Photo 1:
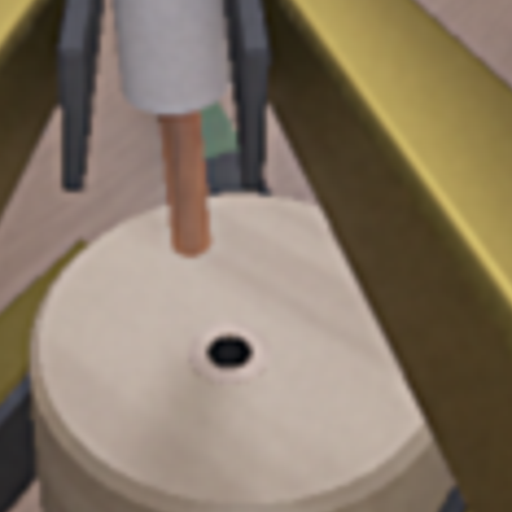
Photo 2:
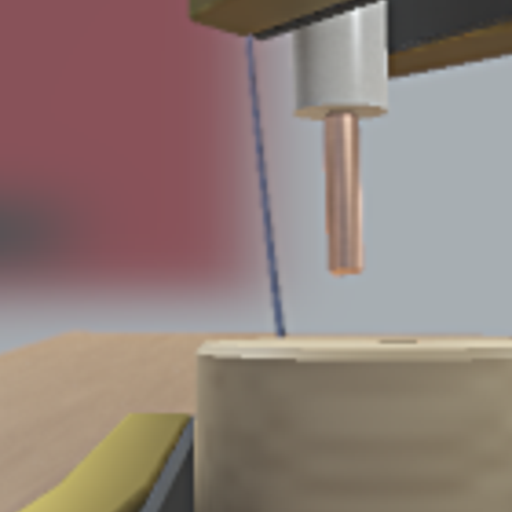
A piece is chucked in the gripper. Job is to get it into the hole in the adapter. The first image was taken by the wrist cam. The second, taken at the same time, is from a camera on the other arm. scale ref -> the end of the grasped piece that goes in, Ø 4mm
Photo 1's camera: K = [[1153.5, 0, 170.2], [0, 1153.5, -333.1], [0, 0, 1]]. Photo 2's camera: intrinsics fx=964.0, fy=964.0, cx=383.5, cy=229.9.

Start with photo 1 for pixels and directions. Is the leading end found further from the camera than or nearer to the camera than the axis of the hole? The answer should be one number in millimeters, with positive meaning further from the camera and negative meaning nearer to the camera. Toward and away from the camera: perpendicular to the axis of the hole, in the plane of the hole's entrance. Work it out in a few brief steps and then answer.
Photo 1: leading end at x=192, y=248, hole at x=229, y=352
Photo 2: leading end at x=345, y=275, hole at x=398, y=343
Let g be the gap along the axis, d the offset away from photo 1's camera, and s the offset to the right in photo 1
s ≈ -3.2 mm
In photo 1 it looks 8.8 mm out along the axis: 0.75 g + 0.67 d + 0.01 s = 8.8
In photo 2 it looks 7.4 mm out along the axis: 1.0 g + 0.02 d + 0.02 s = 7.4
Solving: g = 7.4 mm, d = 4.9 mm
Answer: 4.9
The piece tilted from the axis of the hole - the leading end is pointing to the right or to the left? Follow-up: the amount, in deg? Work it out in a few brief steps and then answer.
Leading end at x=192, y=248
20 mm back along its center line: x=174, y=62
If it were straight, that would be at x=184, y=61
The difference has a component of 9.6 px to the left
At about 10.54 px/mm, that's 9.6 / 10.54 = 0.9 mm
Its rear end leans asin(0.9 / 20) = 3° that way, so its leading end points to the right
Answer: Right, 3°
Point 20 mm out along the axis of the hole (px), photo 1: x=222, y=163
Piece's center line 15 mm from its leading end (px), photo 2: x=341, y=139
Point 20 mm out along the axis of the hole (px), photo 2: x=398, y=159
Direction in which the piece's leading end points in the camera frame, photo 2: [0.03, 1.00, -0.05]
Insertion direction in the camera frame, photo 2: [0.00, 1.00, -0.08]
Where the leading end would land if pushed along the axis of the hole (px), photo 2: x=345, y=342
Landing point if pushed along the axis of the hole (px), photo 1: x=194, y=314
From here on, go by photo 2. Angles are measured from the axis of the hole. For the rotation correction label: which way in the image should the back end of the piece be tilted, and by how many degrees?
Right, 2°
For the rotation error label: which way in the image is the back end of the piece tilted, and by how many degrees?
Left, 2°
